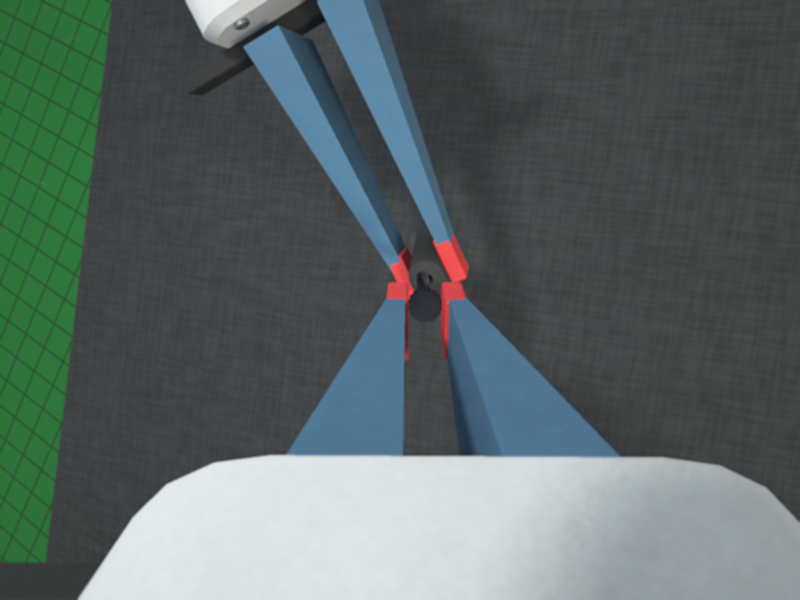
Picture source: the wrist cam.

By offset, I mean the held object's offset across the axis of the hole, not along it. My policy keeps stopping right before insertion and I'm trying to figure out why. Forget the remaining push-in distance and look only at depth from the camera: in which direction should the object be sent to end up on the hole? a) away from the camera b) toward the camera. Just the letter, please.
a

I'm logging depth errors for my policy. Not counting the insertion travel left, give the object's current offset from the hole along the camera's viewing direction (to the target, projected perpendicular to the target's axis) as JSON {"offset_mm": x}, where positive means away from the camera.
{"offset_mm": -5}

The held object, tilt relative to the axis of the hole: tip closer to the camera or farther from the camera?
Farther

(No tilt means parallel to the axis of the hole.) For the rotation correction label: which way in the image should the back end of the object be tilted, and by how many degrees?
Left, 4°
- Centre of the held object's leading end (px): (422, 276)
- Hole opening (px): (426, 280)
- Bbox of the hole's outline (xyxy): [419, 273, 433, 286]
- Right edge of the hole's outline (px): (433, 280)
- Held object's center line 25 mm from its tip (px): (424, 301)
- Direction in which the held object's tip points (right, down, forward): [0.01, -0.32, 0.95]
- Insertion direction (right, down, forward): [0.09, -0.43, 0.90]
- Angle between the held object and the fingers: 0 degrees
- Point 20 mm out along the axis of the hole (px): (423, 305)
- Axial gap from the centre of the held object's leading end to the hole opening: 8 mm
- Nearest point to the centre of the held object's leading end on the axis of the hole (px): (425, 289)
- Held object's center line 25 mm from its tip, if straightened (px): (417, 310)
